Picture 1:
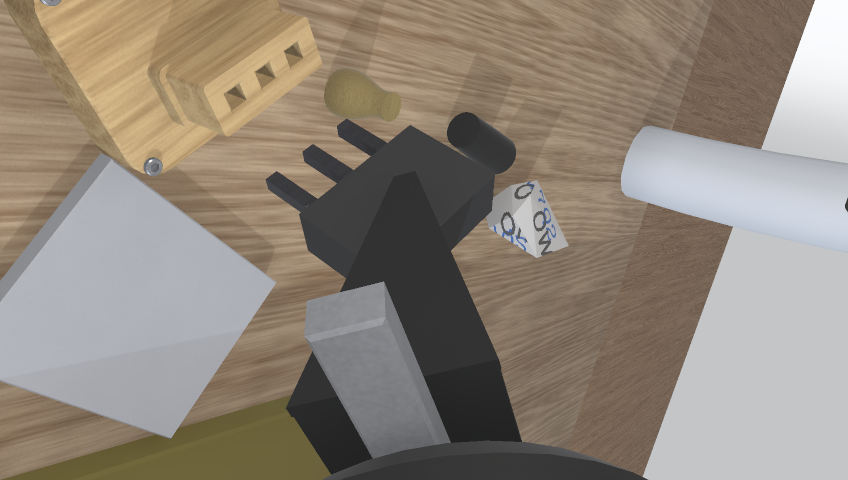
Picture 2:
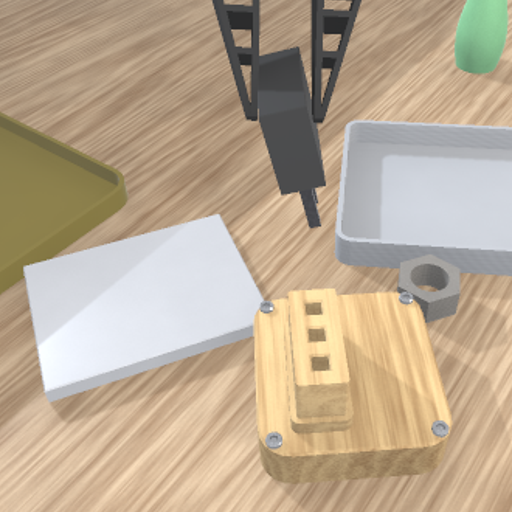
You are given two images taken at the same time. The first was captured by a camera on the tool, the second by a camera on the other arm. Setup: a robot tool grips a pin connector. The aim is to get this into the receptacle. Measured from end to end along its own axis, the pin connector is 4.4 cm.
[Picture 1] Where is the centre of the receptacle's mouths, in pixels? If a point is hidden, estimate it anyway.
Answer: (267, 75)
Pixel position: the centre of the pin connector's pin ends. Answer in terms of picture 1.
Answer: (308, 153)
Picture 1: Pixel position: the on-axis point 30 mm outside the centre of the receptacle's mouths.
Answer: (338, 97)
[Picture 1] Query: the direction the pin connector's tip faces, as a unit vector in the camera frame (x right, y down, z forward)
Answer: [-0.76, -0.50, 0.41]
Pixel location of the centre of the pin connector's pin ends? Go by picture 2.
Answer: (312, 200)
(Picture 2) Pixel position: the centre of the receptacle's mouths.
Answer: (316, 333)
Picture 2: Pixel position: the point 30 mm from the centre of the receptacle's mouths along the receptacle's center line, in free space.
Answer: (317, 270)
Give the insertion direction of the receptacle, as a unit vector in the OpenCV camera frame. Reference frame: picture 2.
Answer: [0.01, 0.73, 0.68]
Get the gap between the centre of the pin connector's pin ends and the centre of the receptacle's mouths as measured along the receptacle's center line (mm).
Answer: 40.2 mm
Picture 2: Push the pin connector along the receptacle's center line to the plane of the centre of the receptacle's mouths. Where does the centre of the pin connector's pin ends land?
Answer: (311, 287)
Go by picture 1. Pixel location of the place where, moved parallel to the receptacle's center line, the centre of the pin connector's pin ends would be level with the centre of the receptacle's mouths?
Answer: (211, 115)
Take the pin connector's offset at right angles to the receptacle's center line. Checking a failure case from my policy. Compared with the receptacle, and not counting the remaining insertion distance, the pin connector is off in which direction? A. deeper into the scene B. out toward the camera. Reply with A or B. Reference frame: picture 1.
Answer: B
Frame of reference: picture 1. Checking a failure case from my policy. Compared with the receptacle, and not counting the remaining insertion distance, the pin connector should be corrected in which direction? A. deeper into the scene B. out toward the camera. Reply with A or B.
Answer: A
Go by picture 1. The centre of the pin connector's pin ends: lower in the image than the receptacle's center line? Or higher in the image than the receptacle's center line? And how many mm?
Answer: Lower, 16.0 mm
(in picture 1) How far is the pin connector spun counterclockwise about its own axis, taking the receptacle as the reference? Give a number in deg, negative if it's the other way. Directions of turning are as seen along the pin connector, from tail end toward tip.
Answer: -1
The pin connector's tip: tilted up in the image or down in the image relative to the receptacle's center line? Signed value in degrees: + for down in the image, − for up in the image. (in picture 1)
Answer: -10
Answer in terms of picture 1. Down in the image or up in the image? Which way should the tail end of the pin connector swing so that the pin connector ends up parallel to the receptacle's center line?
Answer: Up
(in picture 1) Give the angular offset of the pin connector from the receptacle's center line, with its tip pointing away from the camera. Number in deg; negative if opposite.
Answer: -7
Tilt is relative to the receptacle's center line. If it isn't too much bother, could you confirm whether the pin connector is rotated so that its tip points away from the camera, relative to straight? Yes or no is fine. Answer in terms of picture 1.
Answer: No
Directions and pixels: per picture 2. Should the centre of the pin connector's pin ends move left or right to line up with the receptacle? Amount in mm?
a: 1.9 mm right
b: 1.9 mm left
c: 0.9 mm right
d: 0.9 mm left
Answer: a
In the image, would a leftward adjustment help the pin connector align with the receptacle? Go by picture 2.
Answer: No
